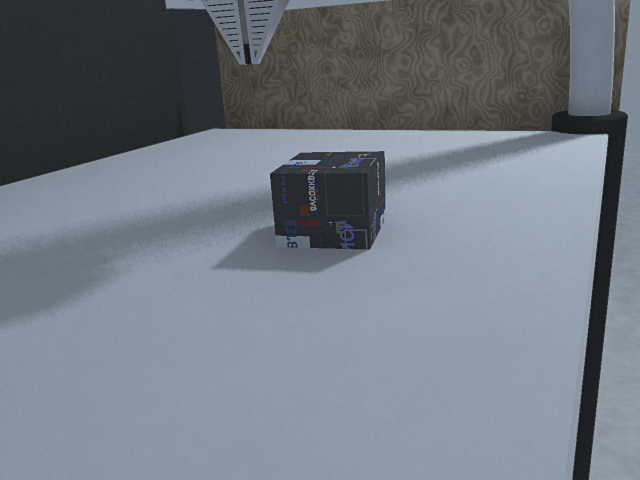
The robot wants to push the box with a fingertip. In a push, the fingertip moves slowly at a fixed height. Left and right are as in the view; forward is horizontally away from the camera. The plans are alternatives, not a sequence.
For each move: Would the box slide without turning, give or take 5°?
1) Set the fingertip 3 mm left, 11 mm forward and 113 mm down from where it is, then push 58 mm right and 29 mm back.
No.
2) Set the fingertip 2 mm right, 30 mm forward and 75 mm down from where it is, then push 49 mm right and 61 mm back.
No.
